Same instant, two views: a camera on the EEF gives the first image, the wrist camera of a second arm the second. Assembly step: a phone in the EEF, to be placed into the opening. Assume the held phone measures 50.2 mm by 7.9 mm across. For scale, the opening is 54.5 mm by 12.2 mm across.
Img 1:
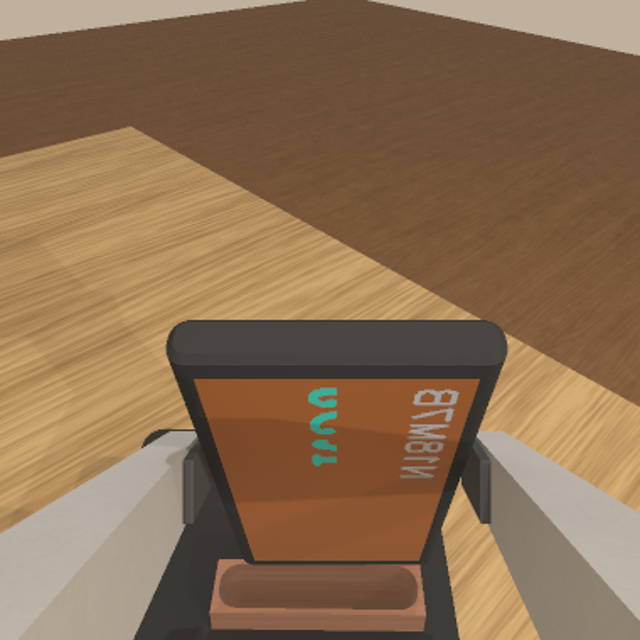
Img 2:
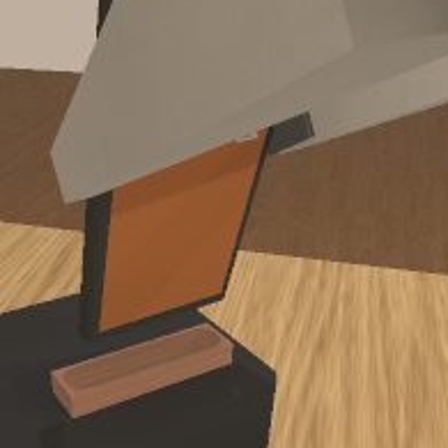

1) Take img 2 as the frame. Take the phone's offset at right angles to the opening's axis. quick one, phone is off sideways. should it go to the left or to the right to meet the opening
to the left
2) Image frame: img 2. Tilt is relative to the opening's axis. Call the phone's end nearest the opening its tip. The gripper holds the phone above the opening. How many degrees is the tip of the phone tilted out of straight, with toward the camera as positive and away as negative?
-16°
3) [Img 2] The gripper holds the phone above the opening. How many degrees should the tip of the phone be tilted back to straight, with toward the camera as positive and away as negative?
+16°
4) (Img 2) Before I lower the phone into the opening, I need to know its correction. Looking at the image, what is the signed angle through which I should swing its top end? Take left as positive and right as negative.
7°
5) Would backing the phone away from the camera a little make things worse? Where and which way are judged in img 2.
Yes
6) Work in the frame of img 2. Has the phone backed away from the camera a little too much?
Yes
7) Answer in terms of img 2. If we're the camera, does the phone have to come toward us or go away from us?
toward us
